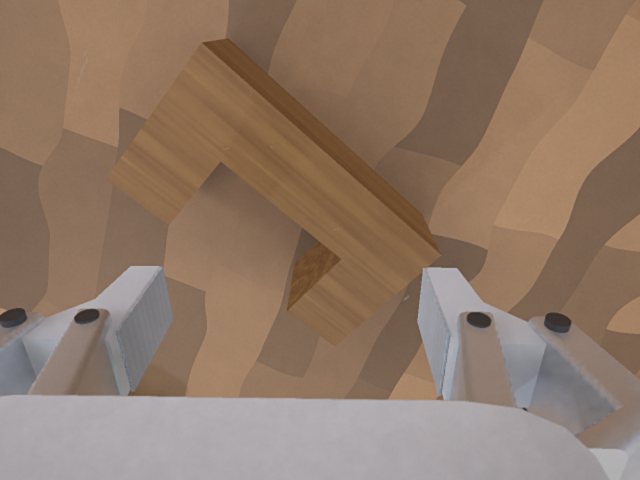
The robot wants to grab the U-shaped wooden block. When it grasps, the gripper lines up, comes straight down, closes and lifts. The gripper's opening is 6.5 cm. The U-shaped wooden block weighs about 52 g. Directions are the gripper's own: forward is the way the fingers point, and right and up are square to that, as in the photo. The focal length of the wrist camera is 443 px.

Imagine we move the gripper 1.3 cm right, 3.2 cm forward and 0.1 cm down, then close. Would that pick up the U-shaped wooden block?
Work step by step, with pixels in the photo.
Open fingertips: (242, 241) and (443, 241)
Their height above the table: 1.8 cm
Way in: clear.
The fingers overlap it by 1.2 cm from their tips.
Width at the pads: 3.7 cm
Once gripped, the pads press on it about 20° from head-on.
Weight: about 52 g
Center of mass: (292, 190), 3.0 cm horizontally from the middle of where it's gripped
The pads can hold that.
Answer: Yes.
